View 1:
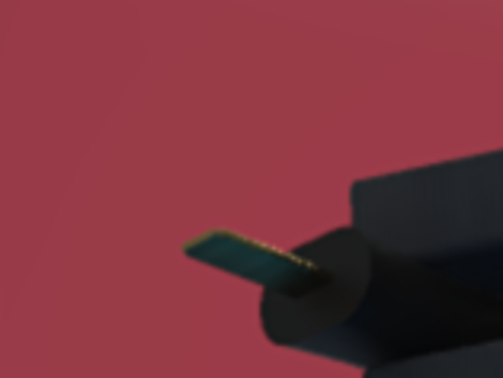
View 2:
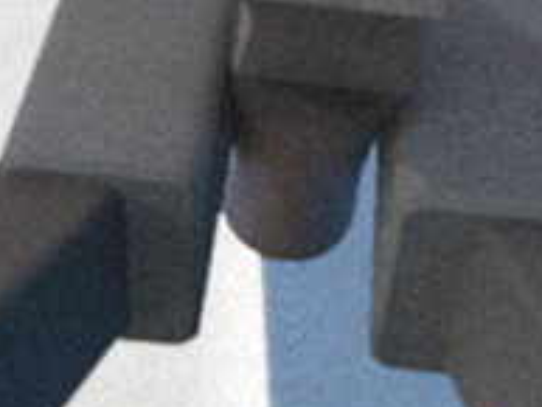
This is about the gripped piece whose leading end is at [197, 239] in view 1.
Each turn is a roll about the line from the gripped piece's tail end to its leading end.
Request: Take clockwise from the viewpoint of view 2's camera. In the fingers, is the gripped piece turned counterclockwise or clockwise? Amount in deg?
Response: 0.0 degrees
